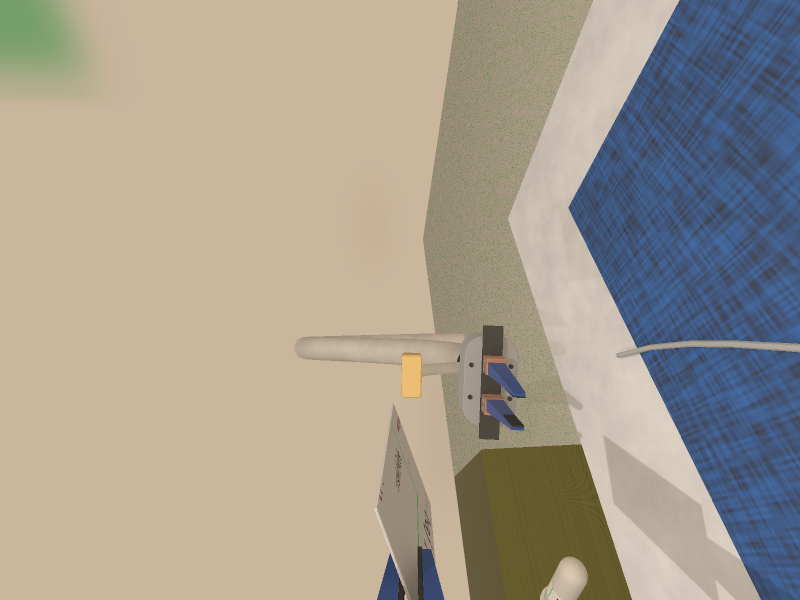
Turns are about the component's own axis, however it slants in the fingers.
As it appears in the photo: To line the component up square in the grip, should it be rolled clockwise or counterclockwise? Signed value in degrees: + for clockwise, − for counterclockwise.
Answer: 19.1
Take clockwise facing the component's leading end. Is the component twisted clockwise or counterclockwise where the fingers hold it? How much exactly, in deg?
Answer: 19.1° clockwise
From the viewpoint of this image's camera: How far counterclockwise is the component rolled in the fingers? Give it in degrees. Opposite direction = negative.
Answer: 19.1
